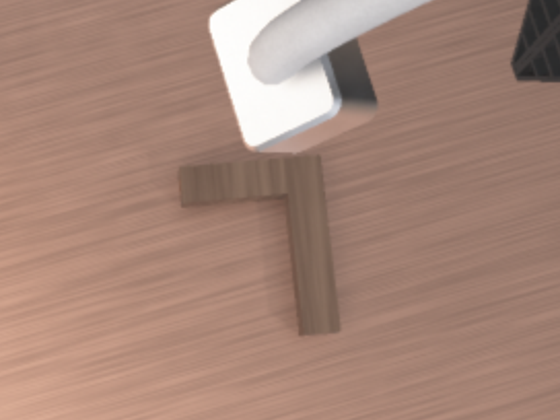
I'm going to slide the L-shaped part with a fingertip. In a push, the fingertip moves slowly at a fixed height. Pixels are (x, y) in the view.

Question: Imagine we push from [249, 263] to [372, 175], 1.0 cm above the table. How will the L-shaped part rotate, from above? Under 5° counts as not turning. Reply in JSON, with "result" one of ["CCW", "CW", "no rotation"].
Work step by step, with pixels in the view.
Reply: In the view, it goes mostly right.
The center of mass is at [280, 222].
The push's line passes below the center of mass.
Pushing right, below the center of mass, turns it counterclockwise.
Answer: {"result": "CCW"}
